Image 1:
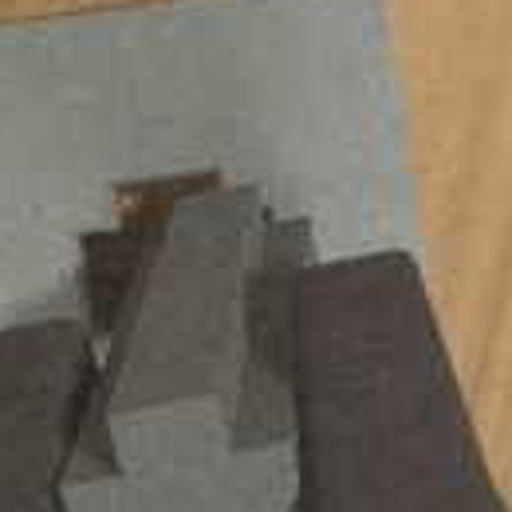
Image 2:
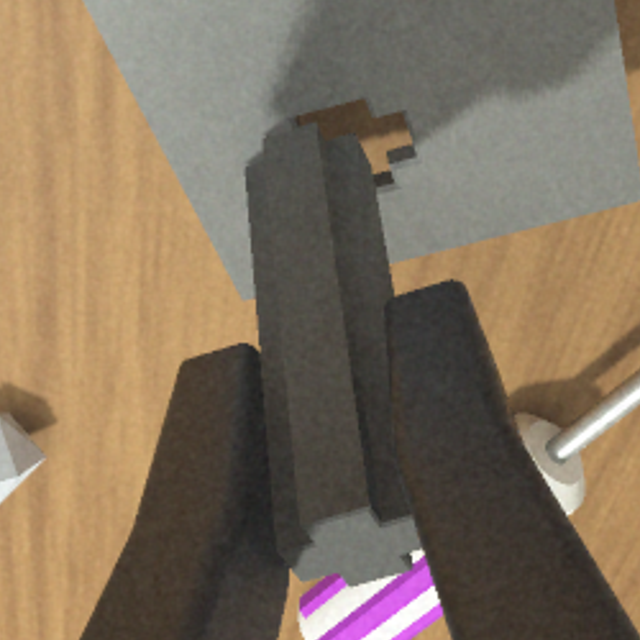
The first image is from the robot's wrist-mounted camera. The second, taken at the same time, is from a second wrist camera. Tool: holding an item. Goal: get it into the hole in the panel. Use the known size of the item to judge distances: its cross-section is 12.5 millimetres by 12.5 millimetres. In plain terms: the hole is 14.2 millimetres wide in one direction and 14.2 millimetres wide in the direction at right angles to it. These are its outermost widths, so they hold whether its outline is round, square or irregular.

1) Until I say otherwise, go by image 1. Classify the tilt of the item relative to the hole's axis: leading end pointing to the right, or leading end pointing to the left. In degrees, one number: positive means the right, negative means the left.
0.5

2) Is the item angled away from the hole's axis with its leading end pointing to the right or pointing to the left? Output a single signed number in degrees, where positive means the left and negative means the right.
-0.5

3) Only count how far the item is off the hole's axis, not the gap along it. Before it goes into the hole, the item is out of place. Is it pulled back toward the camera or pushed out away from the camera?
Pulled back

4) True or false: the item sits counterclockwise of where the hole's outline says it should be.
True.

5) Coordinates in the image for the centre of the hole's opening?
(178, 275)

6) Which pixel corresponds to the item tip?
(235, 270)

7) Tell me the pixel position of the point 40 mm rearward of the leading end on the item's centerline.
(191, 494)

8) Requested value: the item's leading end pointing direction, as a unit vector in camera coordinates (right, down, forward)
[0.06, -0.09, 0.99]

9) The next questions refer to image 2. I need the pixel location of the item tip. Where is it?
(308, 164)

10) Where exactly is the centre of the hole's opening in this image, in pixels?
(346, 154)

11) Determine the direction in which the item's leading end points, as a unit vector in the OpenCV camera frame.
[-0.13, -0.66, 0.74]

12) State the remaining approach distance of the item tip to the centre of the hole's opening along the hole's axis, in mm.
0.2 mm

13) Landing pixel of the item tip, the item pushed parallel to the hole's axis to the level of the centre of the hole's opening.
(308, 163)

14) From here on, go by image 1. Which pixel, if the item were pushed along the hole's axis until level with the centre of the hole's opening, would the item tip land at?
(235, 269)
